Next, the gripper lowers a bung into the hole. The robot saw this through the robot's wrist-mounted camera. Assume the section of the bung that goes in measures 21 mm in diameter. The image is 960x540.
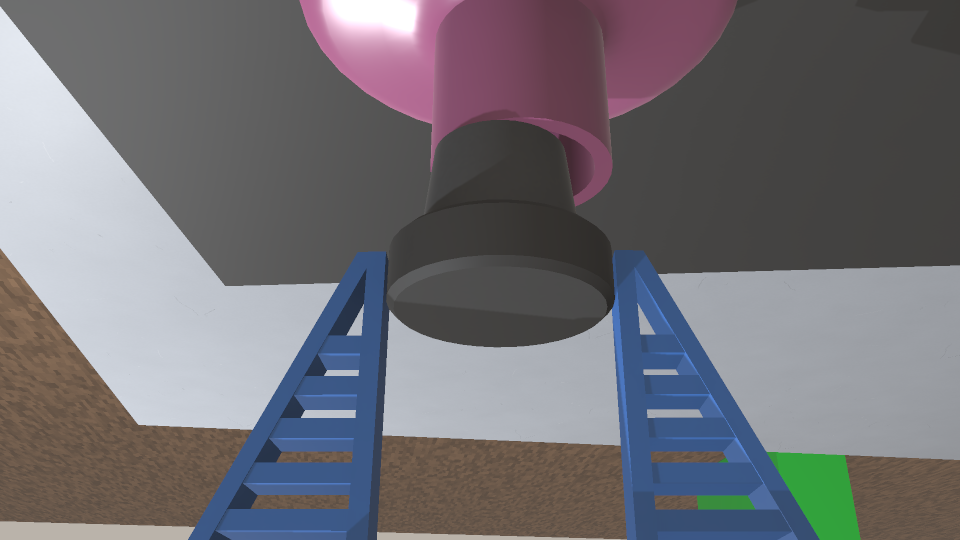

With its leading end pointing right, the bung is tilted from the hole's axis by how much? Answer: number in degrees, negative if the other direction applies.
0
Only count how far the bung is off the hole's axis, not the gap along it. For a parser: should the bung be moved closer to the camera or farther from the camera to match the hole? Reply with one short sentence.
It should be moved farther from the camera.
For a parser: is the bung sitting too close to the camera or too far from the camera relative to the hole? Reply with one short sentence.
It is too close to the camera.
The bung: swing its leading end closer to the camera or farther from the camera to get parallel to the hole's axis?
Farther
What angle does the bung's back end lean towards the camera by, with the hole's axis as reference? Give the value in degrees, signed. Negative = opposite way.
-2
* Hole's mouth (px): (521, 172)
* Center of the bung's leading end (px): (499, 157)
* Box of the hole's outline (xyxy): [447, 128, 594, 209]
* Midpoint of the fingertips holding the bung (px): (500, 261)
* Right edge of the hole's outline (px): (594, 170)
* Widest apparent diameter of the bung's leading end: 131 px
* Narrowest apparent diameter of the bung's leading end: 71 px
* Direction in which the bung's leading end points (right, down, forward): [0.01, -0.91, 0.42]
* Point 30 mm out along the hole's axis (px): (524, 368)
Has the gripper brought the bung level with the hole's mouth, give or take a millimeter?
Yes
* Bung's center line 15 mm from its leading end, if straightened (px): (500, 252)
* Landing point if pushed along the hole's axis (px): (499, 155)
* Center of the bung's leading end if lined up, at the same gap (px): (521, 174)
